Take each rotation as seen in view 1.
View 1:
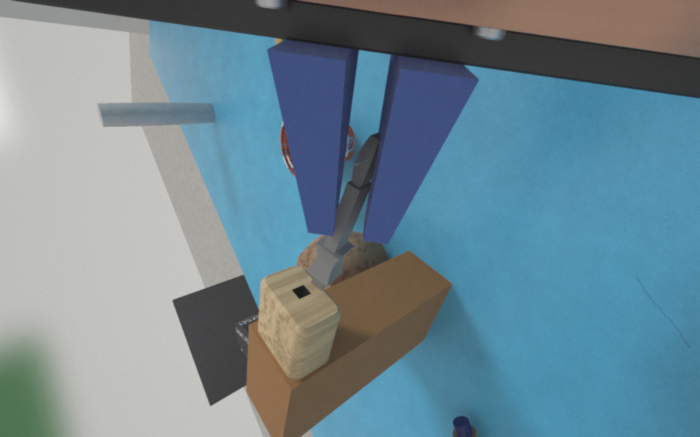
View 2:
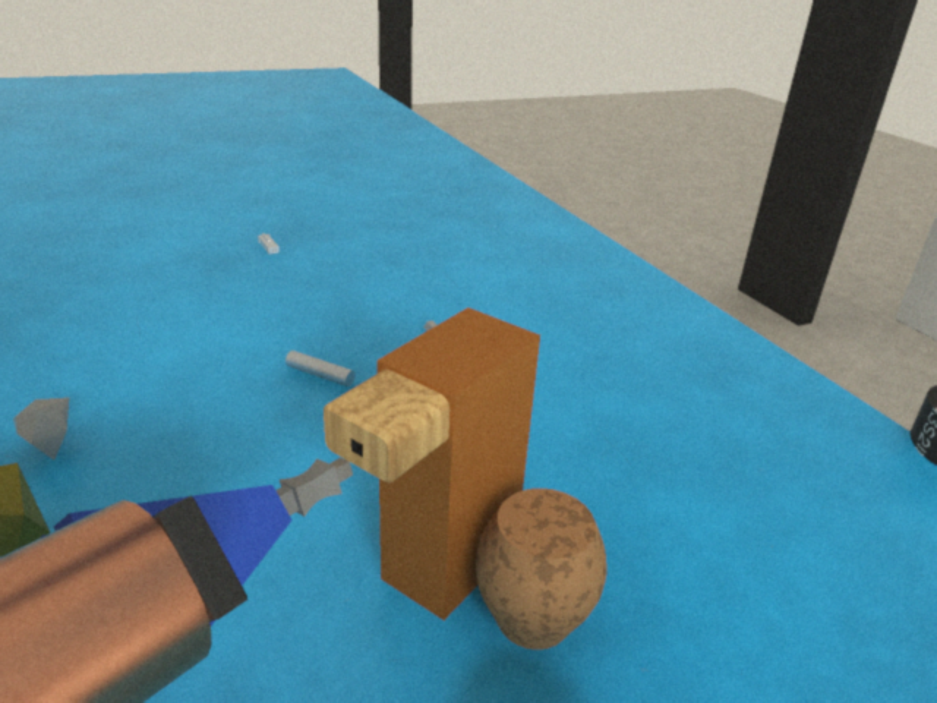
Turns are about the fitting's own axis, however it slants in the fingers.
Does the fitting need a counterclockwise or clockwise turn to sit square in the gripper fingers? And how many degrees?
Counterclockwise, 29 degrees
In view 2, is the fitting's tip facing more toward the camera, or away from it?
Away
